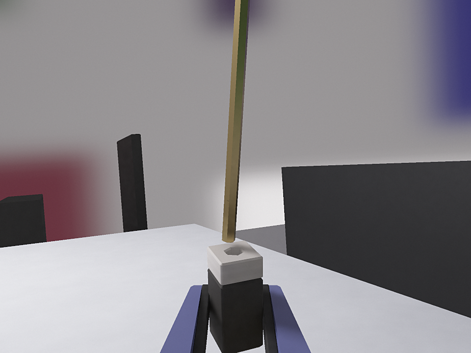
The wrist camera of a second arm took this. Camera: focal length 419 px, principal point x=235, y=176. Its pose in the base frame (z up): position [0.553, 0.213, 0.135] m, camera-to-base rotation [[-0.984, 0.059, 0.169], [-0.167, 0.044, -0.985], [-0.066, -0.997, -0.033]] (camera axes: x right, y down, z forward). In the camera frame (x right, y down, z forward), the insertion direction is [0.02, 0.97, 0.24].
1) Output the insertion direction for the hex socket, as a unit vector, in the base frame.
[0.08, -0.19, -0.98]
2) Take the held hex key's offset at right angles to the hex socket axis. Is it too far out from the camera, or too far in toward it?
Too far out from the camera, 4 mm.
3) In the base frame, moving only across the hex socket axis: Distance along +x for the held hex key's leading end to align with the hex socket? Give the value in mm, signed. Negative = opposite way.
-2
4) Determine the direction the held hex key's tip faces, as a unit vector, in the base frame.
[0.15, -0.12, -0.98]
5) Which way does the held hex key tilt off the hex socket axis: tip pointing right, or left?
Left
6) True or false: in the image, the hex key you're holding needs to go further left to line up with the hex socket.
False
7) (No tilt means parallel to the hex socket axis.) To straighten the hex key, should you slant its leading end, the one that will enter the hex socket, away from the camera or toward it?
away
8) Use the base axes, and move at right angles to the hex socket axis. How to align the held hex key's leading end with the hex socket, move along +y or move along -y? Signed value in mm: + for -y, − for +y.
-3
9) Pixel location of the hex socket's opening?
x=234, y=251
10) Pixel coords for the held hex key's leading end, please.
x=228, y=240
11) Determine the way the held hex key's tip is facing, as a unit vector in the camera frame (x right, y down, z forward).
[-0.06, 0.98, 0.17]
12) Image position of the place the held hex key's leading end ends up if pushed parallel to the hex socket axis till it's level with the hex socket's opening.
x=228, y=245
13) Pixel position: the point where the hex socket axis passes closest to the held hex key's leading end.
x=233, y=246
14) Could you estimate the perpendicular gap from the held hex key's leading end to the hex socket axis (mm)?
4 mm
